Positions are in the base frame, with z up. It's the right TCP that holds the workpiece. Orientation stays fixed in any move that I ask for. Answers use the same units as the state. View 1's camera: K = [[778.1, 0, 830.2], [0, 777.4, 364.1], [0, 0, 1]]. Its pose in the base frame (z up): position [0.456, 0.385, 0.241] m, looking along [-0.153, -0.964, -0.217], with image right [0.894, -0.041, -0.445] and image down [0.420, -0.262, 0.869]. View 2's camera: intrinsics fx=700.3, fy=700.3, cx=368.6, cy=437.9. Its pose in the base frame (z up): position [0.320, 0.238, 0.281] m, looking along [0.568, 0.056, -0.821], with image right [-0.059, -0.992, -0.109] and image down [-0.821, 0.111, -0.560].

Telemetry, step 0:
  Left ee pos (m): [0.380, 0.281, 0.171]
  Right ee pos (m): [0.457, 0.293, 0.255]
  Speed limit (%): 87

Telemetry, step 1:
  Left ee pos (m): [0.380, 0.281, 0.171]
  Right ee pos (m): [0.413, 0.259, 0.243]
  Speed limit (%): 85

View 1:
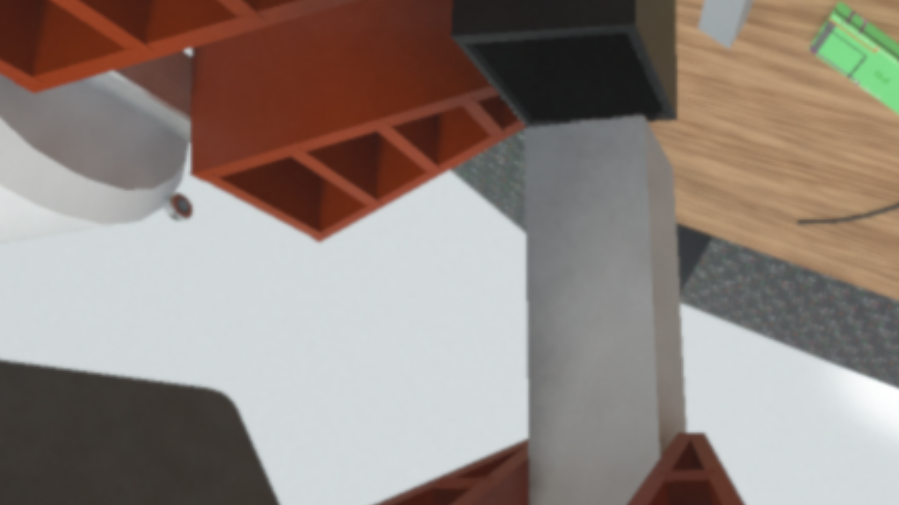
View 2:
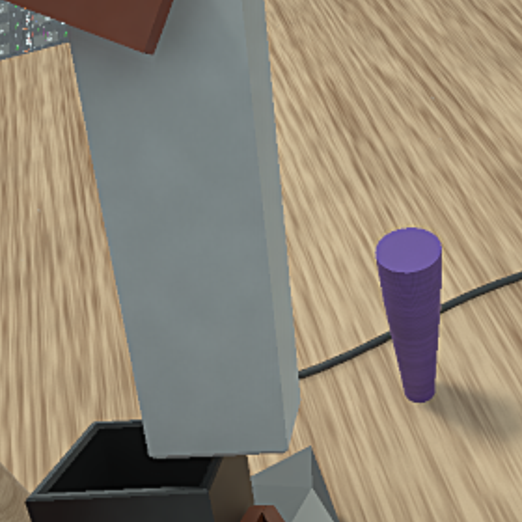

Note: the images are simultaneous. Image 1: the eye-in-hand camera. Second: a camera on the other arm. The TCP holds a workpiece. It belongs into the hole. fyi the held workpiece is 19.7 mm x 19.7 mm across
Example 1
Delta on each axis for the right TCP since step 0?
[-0.044, -0.034, -0.012]
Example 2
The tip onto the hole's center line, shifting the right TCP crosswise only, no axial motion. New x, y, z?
[0.414, 0.273, 0.244]
